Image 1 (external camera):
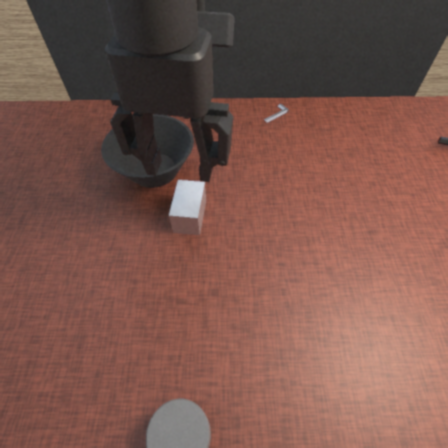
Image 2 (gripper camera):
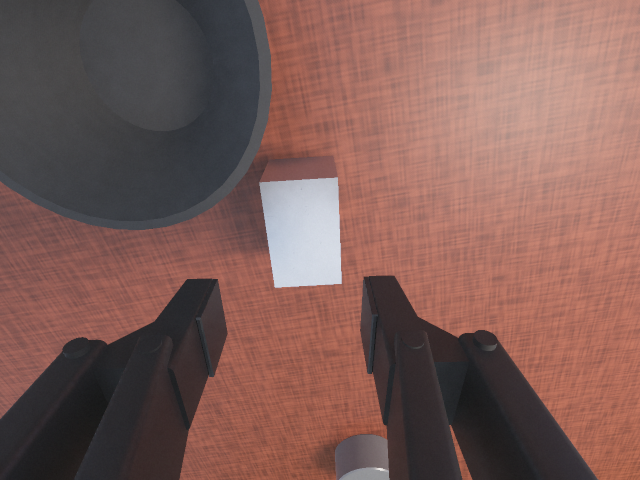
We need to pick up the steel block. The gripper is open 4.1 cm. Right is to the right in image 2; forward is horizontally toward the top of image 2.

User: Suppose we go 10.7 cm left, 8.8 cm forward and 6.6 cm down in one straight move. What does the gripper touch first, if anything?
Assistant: The bowl
